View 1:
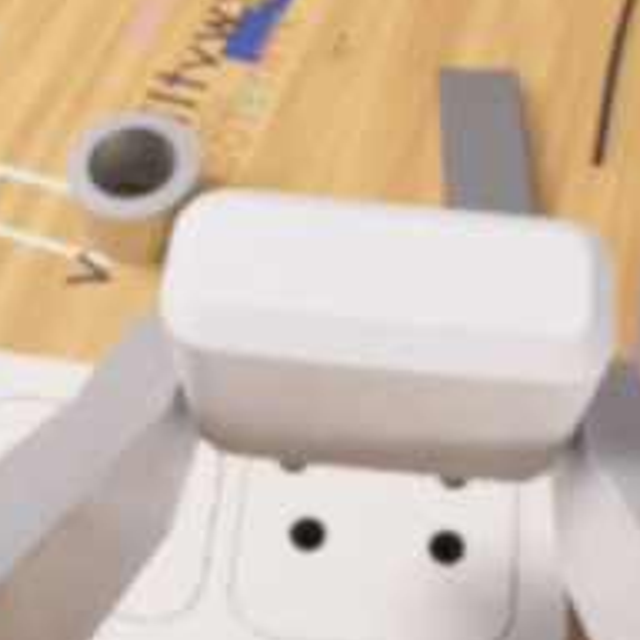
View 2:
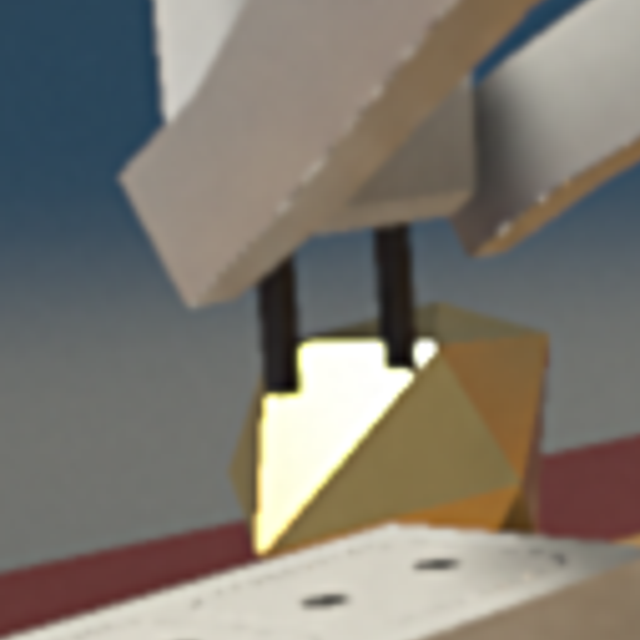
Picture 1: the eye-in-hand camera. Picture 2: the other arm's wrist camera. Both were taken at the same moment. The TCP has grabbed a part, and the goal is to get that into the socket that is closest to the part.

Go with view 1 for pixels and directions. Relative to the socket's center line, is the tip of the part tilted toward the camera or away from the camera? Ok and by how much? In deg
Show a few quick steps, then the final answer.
If it were straight, the part would be seen about 22° from end-on
It's seen about 20° from end-on
Its tail end leans 22 - 20 = 2° toward the camera, so its tip points away from the camera
So: away, 2°
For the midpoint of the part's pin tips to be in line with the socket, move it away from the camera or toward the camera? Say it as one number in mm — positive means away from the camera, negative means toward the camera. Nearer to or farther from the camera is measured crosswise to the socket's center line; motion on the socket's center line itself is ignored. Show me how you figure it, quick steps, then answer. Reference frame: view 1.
View 1: tip at (373, 467), socket at (377, 541)
View 2: tip at (344, 383), socket at (382, 582)
Let g be the gap along the axis, d the offset away from view 1's camera, and s the offset to the right in view 1
s ≈ -1.5 mm
In view 1 it looks 8.6 mm out along the axis: 0.32 g + 0.95 d + 0.01 s = 8.6
In view 2 it looks 22.7 mm out along the axis: 0.98 g + 0.15 d + 0.15 s = 22.7
Solving: g = 23.2 mm, d = 1.3 mm
So: -1.3
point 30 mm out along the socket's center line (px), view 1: (387, 457)
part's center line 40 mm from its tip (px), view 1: (388, 313)
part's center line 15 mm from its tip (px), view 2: (334, 248)
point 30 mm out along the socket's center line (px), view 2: (355, 321)
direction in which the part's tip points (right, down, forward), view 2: [0.01, 0.96, 0.29]
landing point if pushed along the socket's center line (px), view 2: (365, 584)
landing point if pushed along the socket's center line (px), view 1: (367, 531)
